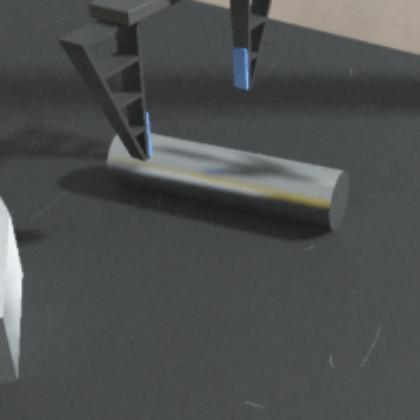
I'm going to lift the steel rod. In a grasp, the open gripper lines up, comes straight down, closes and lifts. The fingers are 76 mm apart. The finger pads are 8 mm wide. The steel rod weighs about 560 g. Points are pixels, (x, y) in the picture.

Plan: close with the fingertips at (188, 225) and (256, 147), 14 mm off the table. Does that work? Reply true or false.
true
